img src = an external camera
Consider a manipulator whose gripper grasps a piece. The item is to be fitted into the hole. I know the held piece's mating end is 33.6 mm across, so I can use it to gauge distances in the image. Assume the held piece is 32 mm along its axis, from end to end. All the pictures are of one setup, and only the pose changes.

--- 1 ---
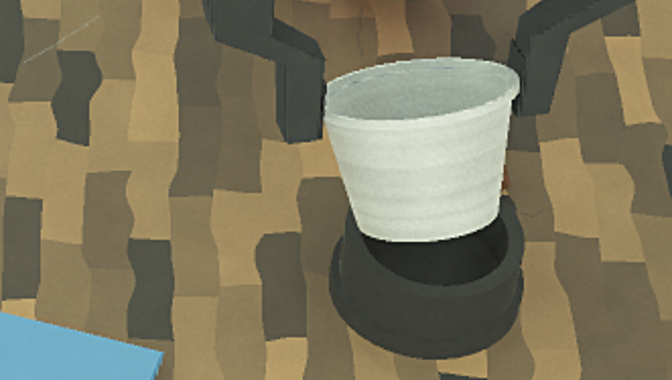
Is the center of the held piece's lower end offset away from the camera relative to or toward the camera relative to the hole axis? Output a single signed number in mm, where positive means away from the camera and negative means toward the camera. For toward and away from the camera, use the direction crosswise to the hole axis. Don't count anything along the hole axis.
-5
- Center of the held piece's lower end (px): [427, 216]
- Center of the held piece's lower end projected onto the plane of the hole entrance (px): [422, 246]

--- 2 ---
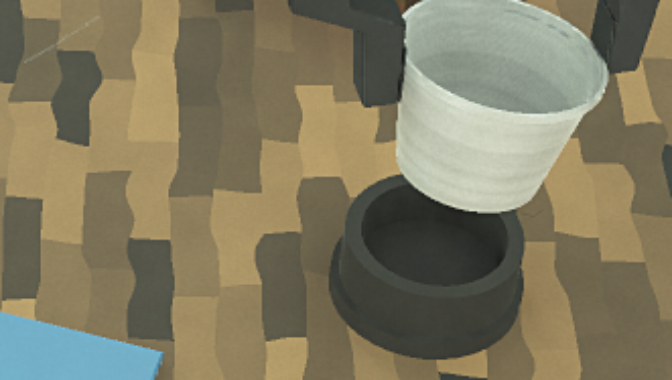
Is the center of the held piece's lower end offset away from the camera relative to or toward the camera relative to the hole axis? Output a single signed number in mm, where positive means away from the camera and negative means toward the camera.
-9
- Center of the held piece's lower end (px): [467, 167]
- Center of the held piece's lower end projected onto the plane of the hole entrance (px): [448, 260]

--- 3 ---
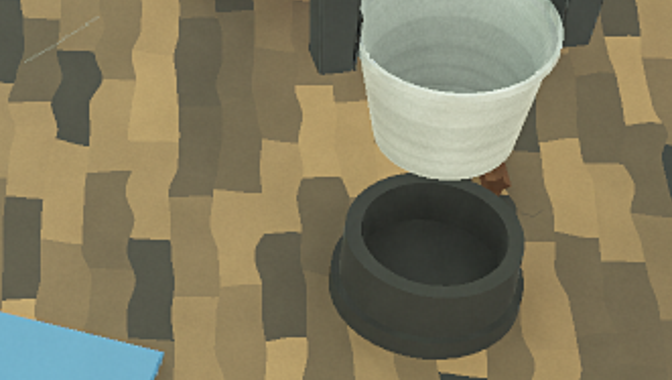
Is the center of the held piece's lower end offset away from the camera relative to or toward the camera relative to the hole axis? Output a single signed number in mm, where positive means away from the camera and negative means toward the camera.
6
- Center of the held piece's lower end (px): [443, 131]
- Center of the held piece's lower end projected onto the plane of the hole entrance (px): [428, 214]

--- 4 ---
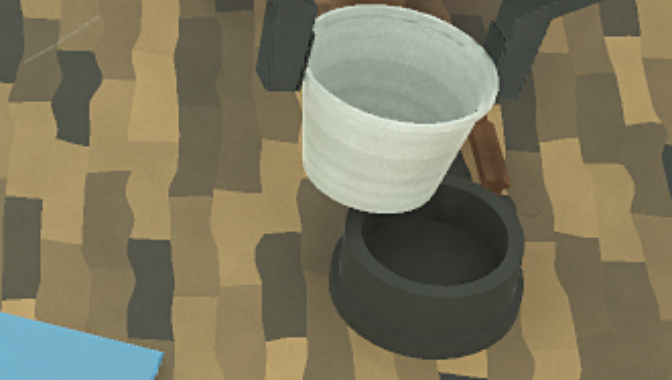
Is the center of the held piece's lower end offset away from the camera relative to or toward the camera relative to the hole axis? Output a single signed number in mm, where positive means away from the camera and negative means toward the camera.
11
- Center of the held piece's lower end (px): [369, 169]
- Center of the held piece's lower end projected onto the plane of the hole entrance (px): [366, 192]

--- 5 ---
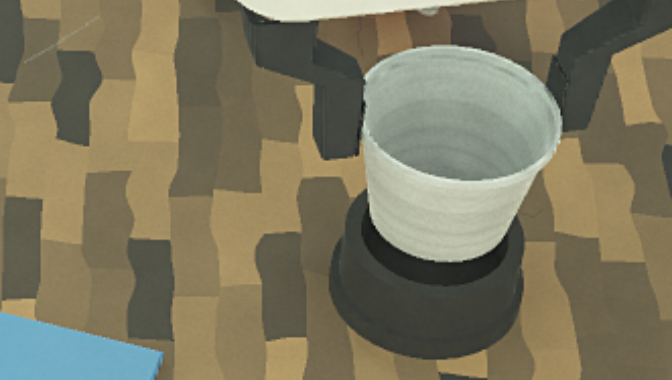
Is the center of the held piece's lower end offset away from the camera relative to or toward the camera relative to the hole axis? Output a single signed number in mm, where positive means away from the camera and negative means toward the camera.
0
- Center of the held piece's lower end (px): [438, 212]
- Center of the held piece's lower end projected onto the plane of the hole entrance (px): [434, 233]

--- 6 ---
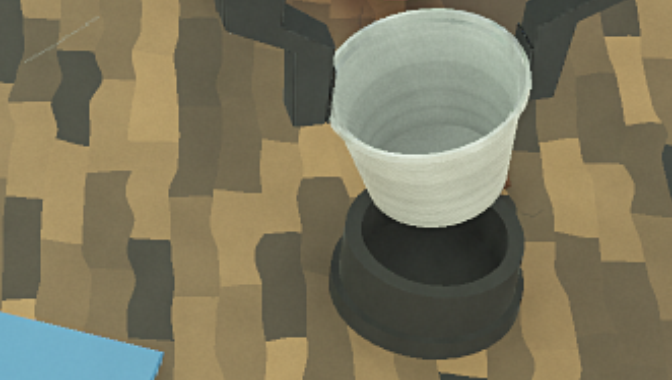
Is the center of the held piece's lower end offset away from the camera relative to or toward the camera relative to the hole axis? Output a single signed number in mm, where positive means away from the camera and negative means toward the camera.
5
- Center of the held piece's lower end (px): [436, 174]
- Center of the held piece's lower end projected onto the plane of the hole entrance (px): [428, 216]

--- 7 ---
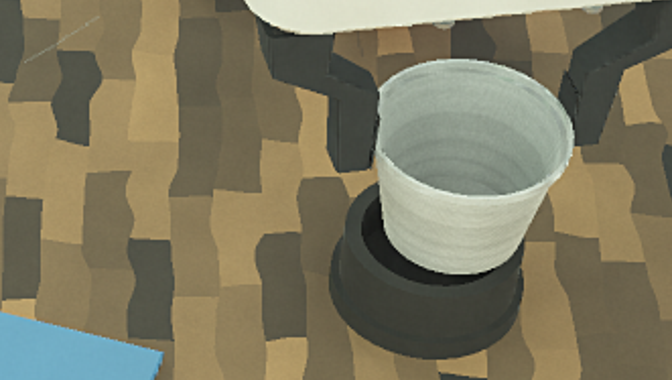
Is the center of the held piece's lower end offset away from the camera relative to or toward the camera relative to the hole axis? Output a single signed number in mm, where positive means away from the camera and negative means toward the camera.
1
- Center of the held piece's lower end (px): [452, 224]
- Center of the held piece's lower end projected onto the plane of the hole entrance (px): [450, 232]

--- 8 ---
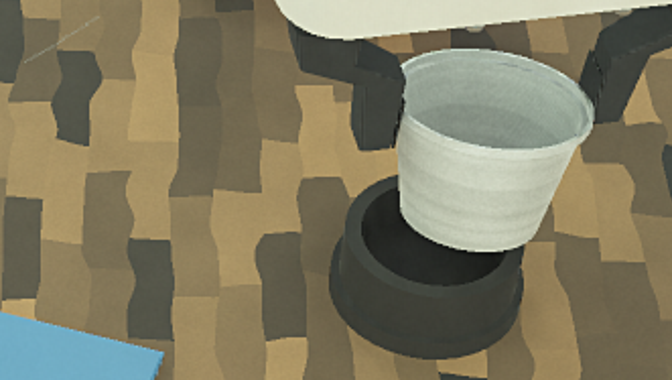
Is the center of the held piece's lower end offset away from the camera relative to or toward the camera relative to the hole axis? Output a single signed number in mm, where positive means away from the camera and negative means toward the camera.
3
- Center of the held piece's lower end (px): [469, 213]
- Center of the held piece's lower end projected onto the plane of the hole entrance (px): [465, 231]
